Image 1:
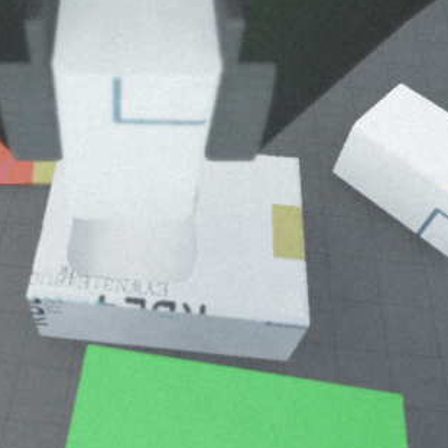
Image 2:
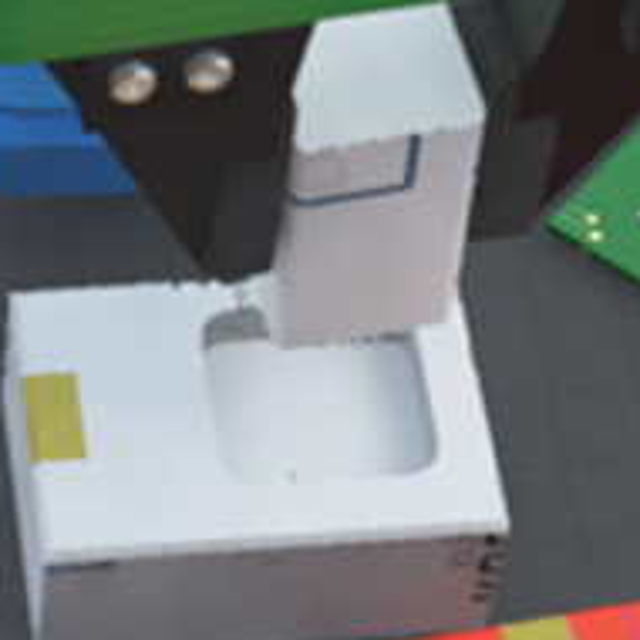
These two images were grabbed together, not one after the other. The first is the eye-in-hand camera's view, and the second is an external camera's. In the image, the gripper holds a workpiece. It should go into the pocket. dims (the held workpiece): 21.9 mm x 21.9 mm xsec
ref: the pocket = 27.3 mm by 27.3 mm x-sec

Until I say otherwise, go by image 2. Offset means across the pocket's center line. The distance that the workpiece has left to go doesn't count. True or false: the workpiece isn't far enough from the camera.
False
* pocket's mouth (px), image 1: (135, 222)
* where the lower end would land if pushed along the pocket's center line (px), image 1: (131, 229)
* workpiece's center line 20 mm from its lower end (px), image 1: (133, 97)
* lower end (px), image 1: (130, 169)
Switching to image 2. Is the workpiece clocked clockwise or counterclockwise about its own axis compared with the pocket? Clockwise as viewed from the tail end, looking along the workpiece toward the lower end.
counterclockwise
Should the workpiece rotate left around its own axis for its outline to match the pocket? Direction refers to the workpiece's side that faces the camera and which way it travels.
yes
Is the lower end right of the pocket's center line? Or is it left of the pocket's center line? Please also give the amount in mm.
0.1 mm right
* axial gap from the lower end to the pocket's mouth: 22.3 mm
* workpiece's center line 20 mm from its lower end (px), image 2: (355, 157)
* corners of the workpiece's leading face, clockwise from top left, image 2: (230, 212), (406, 182), (455, 321), (275, 353)
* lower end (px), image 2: (341, 266)
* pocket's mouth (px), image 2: (318, 391)
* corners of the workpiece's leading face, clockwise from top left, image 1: (75, 123), (185, 125), (191, 220), (68, 218)
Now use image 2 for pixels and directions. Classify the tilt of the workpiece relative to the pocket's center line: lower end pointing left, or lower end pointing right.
right
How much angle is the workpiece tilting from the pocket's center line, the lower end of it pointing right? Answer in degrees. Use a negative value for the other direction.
2
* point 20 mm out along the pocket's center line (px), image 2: (336, 290)
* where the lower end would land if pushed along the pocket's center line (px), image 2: (321, 379)
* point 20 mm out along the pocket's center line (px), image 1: (135, 168)
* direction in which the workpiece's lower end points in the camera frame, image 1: [-0.03, 0.58, 0.81]
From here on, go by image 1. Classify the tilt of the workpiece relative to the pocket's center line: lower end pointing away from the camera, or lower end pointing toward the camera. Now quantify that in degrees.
0°
